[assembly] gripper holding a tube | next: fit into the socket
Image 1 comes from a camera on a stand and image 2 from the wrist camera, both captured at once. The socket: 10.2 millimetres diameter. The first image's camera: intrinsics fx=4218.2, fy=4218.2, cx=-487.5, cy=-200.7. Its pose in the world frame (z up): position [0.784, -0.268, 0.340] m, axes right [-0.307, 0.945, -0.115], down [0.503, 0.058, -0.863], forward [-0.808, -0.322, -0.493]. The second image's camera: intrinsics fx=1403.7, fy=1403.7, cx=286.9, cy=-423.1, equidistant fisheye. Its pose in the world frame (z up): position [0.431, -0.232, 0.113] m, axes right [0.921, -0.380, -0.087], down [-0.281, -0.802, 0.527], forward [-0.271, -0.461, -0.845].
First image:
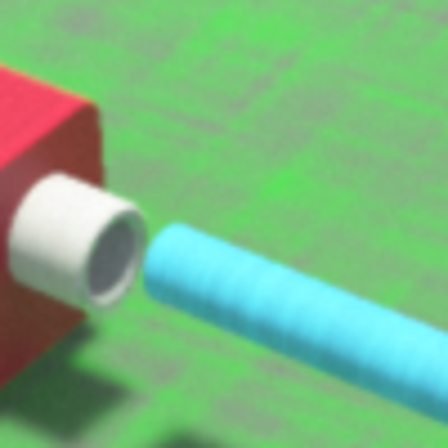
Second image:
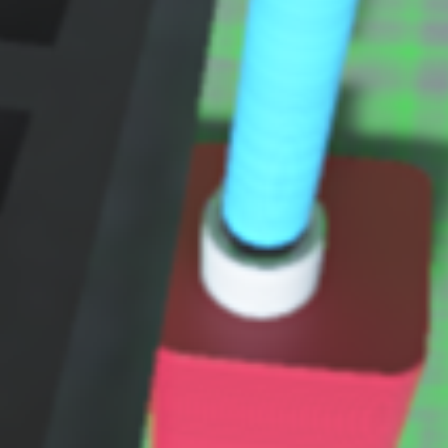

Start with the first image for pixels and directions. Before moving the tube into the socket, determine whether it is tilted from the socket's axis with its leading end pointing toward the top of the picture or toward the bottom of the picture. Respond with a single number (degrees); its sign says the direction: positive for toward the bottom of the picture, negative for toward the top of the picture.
0

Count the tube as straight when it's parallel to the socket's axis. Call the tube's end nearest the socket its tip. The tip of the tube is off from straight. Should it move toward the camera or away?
toward

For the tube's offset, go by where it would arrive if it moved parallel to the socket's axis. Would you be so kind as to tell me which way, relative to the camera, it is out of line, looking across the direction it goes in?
Toward the camera
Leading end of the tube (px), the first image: [167, 262]
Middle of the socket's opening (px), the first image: [114, 260]
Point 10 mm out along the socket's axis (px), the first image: [180, 287]
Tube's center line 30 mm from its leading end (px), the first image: [368, 347]
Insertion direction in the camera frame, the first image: [-0.72, -0.27, 0.64]
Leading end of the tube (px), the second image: [266, 207]
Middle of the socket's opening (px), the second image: [264, 221]
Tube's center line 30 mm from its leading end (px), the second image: [293, 57]
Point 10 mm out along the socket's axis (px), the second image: [269, 177]
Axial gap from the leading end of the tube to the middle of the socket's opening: 8.3 mm
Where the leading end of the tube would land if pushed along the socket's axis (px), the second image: [263, 243]
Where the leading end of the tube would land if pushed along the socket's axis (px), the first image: [113, 240]

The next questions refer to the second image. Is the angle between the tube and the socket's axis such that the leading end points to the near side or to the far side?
Far side

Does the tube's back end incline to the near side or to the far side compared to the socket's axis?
Near side
